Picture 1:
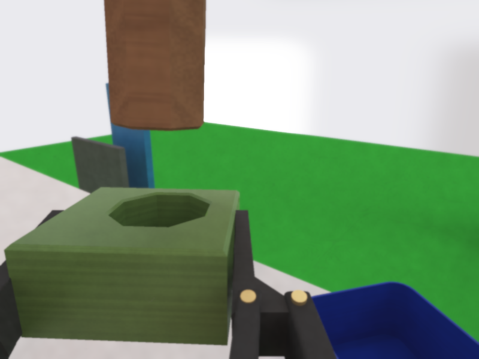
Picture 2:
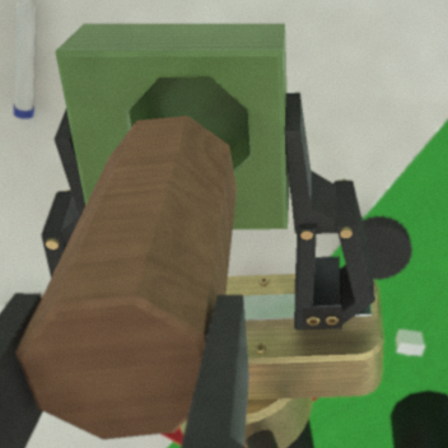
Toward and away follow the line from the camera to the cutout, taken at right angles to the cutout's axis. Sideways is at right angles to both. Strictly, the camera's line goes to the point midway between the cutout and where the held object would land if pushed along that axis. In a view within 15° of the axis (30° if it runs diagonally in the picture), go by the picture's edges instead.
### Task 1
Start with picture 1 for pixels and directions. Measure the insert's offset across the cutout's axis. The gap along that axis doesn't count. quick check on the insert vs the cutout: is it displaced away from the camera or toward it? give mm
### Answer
away from the camera, 2.5 mm
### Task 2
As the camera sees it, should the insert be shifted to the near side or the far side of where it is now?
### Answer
the near side
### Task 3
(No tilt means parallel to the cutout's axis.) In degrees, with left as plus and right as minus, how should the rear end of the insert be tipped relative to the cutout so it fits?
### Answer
+2°
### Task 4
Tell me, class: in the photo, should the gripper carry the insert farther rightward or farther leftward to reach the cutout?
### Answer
It should carry it farther leftward.
